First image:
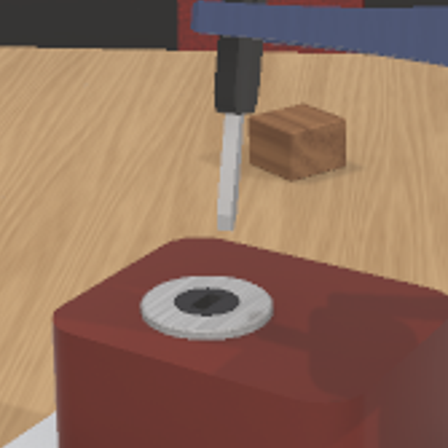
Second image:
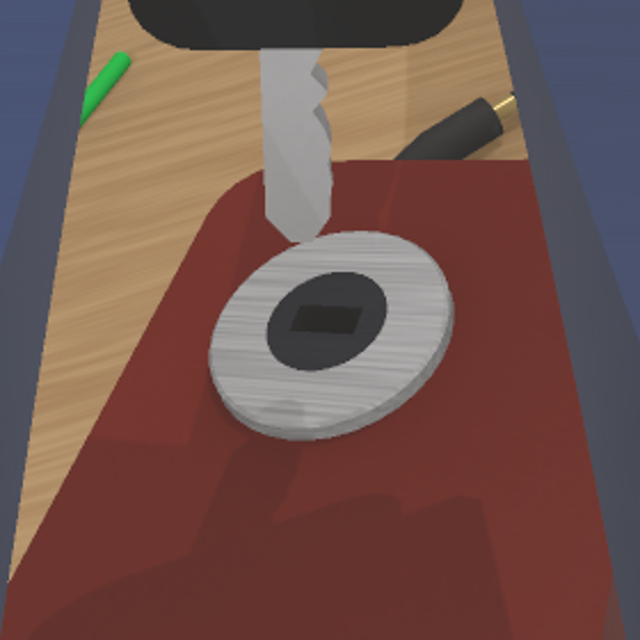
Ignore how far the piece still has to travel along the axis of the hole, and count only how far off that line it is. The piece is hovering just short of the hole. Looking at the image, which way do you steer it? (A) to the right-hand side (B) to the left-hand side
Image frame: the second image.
B

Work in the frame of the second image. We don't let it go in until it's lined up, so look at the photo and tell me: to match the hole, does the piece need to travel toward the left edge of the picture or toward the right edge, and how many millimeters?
Toward the left edge, 1.0 mm

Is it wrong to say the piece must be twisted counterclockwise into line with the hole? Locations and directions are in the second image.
Yes

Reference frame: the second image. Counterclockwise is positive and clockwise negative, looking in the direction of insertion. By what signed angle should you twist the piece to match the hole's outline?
-21°

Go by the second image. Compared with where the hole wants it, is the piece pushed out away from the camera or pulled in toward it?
Pulled in

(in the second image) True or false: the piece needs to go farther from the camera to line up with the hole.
True

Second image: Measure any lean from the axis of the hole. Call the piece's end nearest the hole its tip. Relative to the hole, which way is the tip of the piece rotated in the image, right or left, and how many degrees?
Left, 16 degrees

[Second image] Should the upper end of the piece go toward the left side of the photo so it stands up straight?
Yes

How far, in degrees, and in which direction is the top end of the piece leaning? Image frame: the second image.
16° to the right

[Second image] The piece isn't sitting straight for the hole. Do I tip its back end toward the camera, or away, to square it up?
Away

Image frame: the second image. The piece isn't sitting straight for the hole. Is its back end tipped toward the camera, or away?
Toward
